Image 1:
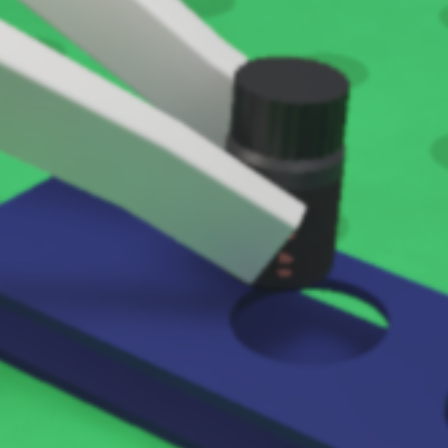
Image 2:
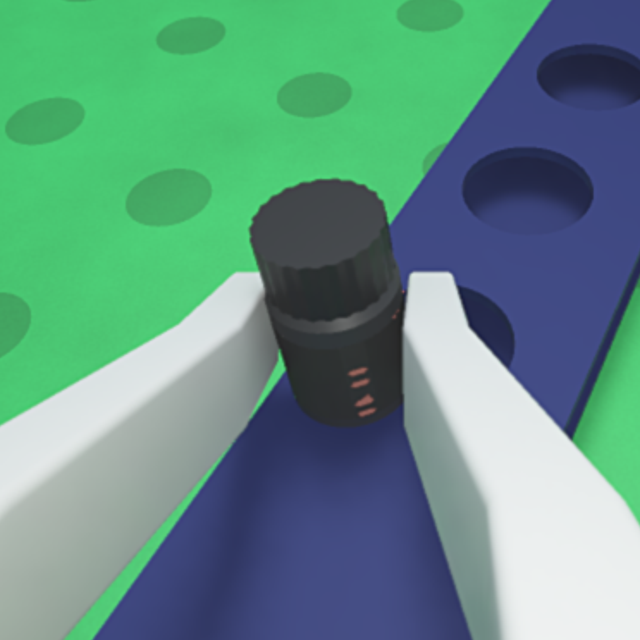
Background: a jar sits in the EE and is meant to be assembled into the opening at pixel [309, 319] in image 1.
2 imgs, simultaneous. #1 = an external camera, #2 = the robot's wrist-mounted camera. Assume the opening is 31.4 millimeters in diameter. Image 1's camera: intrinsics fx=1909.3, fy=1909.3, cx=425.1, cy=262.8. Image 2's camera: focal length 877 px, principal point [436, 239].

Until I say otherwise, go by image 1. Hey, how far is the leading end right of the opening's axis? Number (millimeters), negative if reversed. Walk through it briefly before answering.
Leading end at [274, 266], opening at [309, 319]
Gap along the axis ≈ 1.0 mm
Pushed straight in, it lands at [274, 271]
Its miss has a component of 36.0 px left
Scale that way ≈ 5.03 px/mm
Offset = 36.0 / 5.03 = 7.2 mm
Final answer: -7.2
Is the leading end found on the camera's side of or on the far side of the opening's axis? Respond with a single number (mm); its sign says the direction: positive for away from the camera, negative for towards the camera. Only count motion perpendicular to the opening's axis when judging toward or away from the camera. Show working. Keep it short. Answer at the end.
Image 1: leading end at [274, 266], opening at [309, 319]
Image 2: leading end at [355, 383], opening at [437, 341]
Let g be the gap along the axis, d the offset away from image 1's camera, and s the offset to the right in image 1
s ≈ -7.2 mm
In image 1 it looks 10.6 mm out along the axis: 0.83 g + 0.55 d + 0.01 s = 10.6
In image 2 it looks -16.3 mm across the axis (right is positive): -0.99 d - 0.17 s = -16.3
Solving: g = 1.1 mm, d = 17.7 mm
Final answer: 17.7
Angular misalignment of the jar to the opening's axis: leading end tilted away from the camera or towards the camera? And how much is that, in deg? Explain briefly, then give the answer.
If it were straight, the jar would be seen about 58° from end-on
It's seen about 61° from end-on
Its tail end leans 61 - 58 = 3° away from the camera, so its leading end points towards the camera
Final answer: Towards, 3°
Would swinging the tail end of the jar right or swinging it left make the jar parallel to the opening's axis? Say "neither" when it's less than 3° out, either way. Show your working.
Leading end at [274, 266]
30 mm back along its center line: [287, 133]
If it were straight, that would be at [275, 135]
The difference has a component of 11.7 px right
At about 5.15 px/mm, that's 11.7 / 5.15 = 2.3 mm
Its tail end leans asin(2.3 / 30) = 4° that way, so its leading end points left
Final answer: Left
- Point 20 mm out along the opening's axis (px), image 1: [311, 231]
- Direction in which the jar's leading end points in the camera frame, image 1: [-0.12, 0.87, 0.48]
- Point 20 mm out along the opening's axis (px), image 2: [434, 275]
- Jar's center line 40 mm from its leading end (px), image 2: [319, 228]
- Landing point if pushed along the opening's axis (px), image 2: [356, 386]
